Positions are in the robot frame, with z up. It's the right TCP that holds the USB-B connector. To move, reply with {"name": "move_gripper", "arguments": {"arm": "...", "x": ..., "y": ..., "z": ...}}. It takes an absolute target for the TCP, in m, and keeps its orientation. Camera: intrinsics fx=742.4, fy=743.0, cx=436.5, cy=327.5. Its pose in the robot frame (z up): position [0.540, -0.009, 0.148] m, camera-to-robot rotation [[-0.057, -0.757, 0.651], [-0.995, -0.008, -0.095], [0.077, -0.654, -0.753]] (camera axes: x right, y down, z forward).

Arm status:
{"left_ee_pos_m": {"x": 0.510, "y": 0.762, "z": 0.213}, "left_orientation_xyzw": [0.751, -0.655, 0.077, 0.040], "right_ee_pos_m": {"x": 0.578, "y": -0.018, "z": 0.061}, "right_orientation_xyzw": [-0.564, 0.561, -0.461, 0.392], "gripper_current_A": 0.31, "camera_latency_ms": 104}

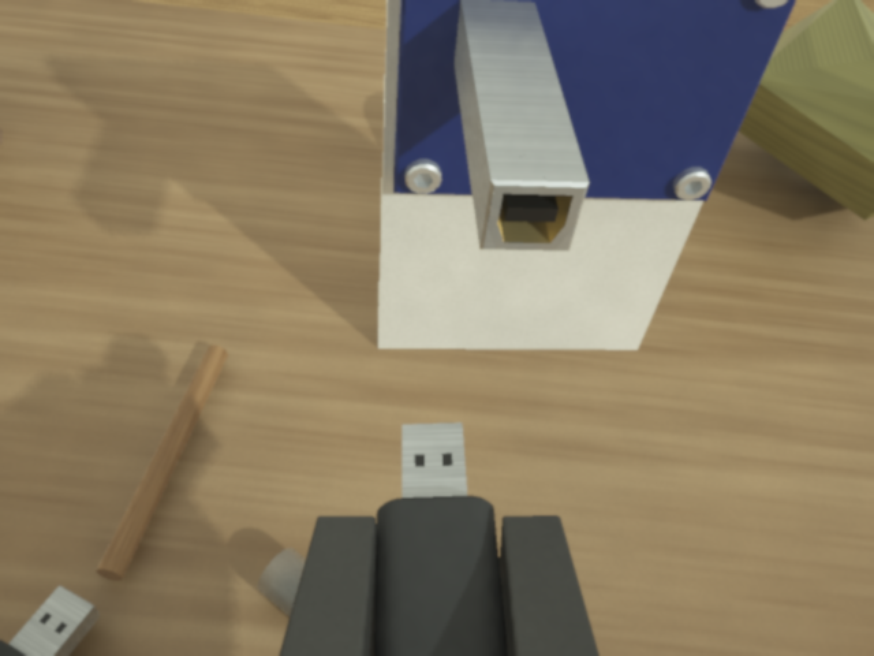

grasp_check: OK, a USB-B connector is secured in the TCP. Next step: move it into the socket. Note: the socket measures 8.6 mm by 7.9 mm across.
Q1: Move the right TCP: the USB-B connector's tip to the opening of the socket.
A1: {"name": "move_gripper", "arguments": {"arm": "right", "x": 0.593, "y": -0.029, "z": 0.087}}

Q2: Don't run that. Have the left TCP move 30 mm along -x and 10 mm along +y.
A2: {"name": "move_gripper", "arguments": {"arm": "left", "x": 0.480, "y": 0.772, "z": 0.213}}
